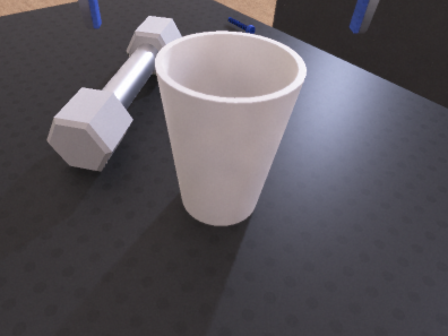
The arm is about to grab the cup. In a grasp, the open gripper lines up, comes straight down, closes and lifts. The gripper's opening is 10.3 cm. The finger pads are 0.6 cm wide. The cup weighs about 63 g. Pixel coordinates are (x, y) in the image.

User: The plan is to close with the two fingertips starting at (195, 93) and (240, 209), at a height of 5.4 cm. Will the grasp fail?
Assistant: No.
